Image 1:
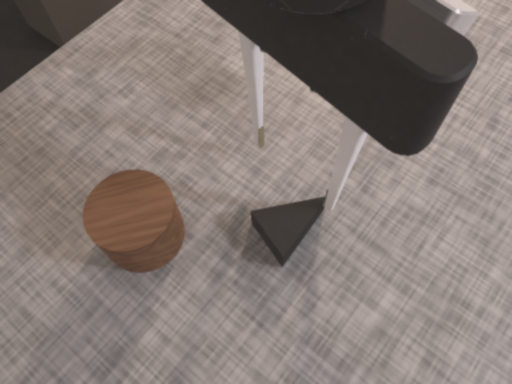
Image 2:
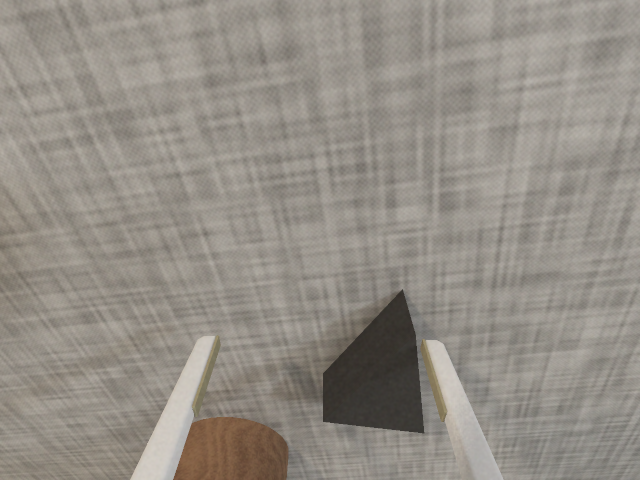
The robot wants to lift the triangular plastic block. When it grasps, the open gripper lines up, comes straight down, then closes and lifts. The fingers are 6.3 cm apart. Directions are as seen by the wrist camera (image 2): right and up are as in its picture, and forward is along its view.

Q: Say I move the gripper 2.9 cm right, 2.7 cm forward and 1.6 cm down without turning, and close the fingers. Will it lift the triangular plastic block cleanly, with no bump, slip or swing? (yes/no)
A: yes
